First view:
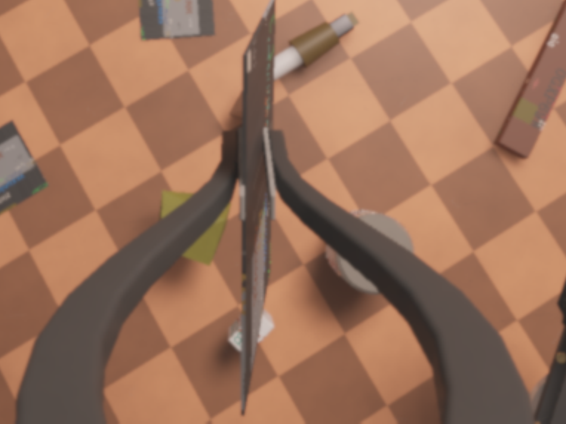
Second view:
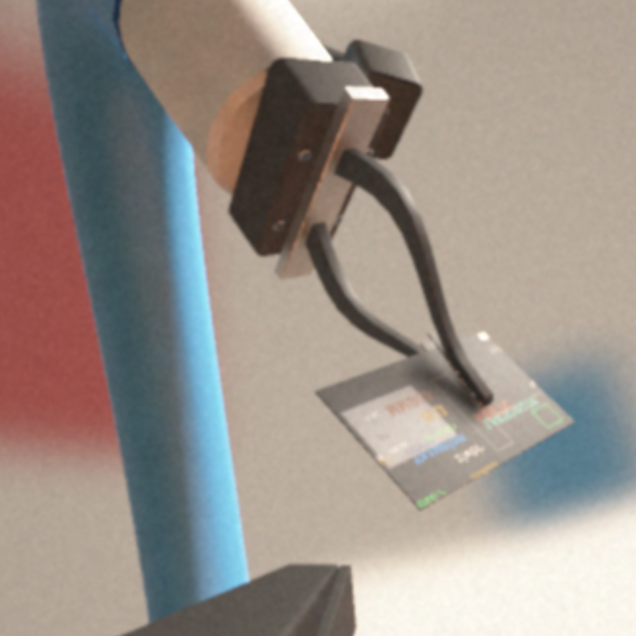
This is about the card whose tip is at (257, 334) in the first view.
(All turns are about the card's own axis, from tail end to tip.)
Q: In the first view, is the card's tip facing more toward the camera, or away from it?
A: away

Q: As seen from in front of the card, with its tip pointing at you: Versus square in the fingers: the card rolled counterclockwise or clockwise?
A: counterclockwise
